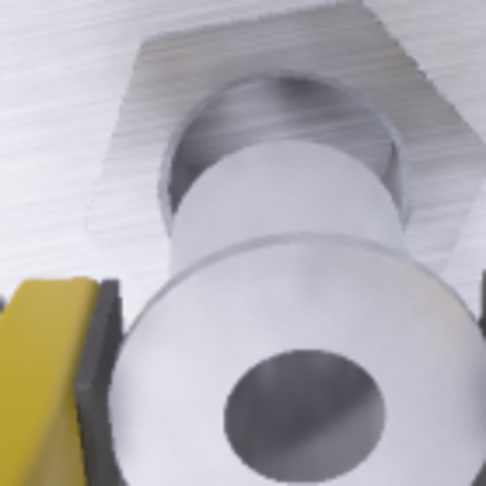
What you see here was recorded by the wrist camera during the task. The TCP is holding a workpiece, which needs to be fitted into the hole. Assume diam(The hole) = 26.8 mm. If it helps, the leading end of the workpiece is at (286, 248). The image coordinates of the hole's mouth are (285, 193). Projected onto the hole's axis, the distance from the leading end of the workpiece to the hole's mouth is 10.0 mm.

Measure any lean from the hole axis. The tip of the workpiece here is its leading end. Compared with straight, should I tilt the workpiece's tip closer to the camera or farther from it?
Farther from the camera.
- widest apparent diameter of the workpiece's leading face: 232 px
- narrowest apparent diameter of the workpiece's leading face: 207 px

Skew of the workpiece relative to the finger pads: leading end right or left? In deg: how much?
left, 3 deg
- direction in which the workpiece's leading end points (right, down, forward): [-0.11, -0.51, 0.86]

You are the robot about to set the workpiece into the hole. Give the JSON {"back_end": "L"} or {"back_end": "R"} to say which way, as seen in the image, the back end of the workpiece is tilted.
{"back_end": "R"}

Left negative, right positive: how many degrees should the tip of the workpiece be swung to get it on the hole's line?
3°

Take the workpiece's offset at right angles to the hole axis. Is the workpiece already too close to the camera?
No
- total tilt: 3 deg
